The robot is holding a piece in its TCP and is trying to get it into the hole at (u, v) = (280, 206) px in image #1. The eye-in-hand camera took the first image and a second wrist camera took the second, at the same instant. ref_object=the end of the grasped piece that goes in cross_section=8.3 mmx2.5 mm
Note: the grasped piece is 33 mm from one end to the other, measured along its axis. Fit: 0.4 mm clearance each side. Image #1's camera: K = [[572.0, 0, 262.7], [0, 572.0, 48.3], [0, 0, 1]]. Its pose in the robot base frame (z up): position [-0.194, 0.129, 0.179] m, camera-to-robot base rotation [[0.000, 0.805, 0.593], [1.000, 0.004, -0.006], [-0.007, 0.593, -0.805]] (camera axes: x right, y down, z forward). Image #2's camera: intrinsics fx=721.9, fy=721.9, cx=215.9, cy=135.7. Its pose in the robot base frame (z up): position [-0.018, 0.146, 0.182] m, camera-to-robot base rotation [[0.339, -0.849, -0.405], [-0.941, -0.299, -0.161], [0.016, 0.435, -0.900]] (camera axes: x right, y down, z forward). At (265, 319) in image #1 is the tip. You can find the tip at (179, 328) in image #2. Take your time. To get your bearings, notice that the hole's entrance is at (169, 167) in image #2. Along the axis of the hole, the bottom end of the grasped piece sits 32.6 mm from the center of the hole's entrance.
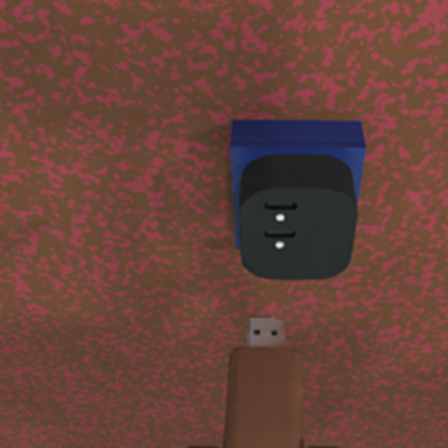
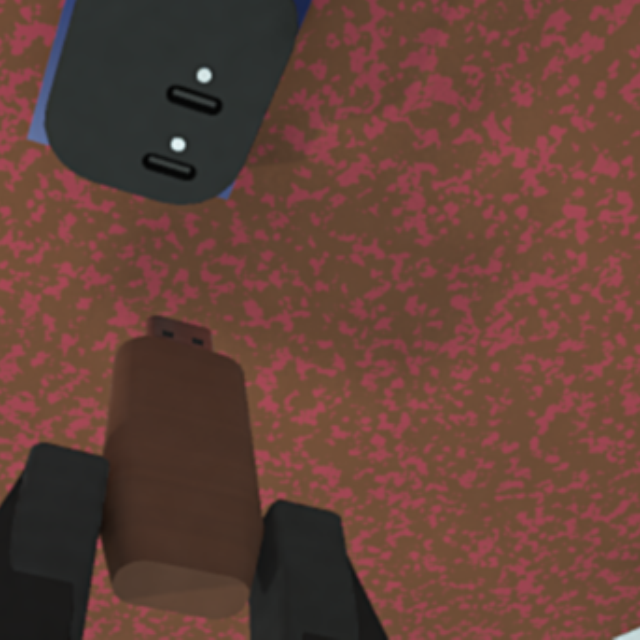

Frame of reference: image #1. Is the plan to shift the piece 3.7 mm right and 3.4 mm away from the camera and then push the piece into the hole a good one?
Not yet. Tilt the piece's tail end 3.7 degrees towards the camera, pivoting on its tip. Then make that move, and guide it straight in.
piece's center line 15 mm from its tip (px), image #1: (264, 396)
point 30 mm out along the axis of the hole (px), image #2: (158, 284)
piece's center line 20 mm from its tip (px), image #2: (180, 461)
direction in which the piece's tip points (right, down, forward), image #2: [-0.05, -0.38, 0.92]
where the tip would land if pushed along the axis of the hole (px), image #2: (185, 191)
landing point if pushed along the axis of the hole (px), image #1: (266, 198)
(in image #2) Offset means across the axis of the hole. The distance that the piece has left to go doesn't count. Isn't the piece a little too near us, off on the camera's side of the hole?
No
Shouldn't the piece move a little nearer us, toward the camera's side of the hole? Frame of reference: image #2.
Yes
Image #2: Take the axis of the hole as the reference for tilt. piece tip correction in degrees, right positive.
1.9
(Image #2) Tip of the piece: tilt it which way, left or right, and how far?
1.9° to the right
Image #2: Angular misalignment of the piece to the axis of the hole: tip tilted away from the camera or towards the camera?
away
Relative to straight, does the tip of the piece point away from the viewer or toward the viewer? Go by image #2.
away
